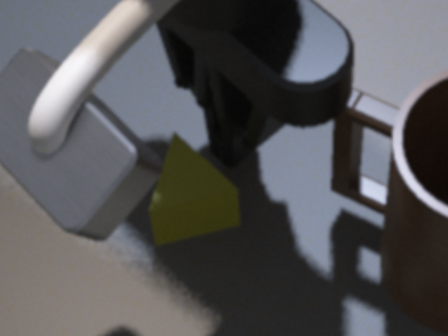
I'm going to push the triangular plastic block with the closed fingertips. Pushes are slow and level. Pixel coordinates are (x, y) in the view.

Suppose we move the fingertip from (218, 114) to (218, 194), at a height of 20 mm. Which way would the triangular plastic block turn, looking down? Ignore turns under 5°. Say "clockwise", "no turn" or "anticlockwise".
clockwise
